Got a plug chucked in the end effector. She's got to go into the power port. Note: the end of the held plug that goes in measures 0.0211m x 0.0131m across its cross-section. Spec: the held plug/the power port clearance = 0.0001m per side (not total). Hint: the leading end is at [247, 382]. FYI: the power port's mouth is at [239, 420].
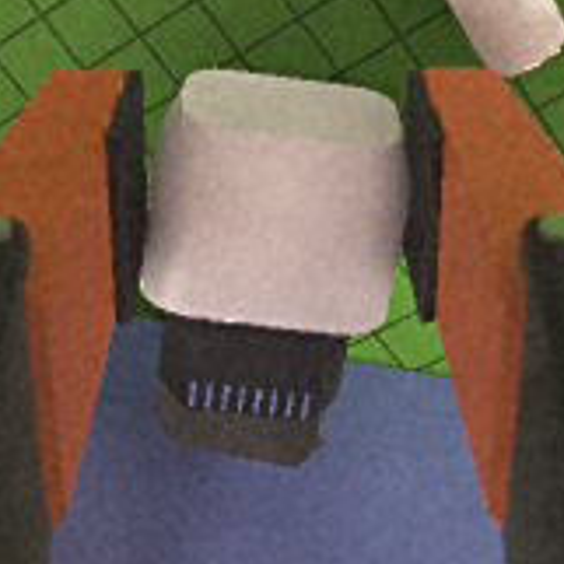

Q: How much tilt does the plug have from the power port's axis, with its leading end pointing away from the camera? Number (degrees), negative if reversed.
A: -3

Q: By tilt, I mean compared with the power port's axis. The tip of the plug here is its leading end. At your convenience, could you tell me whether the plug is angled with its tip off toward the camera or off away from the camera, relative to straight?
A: Toward

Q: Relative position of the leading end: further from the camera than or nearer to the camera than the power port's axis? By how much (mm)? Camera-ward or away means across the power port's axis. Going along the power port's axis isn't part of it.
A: nearer, 2.7 mm

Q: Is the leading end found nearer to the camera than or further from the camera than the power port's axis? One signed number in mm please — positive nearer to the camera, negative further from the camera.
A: +2.7

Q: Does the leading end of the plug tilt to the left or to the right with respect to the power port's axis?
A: right

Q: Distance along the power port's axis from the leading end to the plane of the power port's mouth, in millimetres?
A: 8.6 mm

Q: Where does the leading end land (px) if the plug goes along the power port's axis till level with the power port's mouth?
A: [234, 434]

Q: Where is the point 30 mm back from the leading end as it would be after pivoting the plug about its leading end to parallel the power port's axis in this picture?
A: [301, 165]
